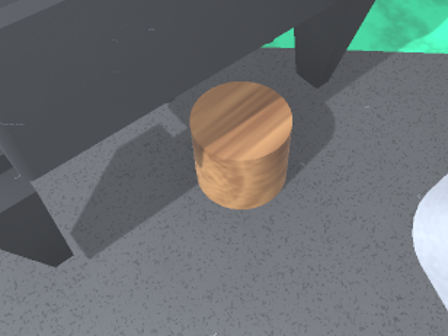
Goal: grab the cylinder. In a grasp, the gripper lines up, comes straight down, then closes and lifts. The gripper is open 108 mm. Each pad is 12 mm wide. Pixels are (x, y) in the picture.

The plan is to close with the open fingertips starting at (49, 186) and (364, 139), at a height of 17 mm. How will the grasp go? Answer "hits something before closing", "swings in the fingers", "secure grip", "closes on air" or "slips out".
secure grip
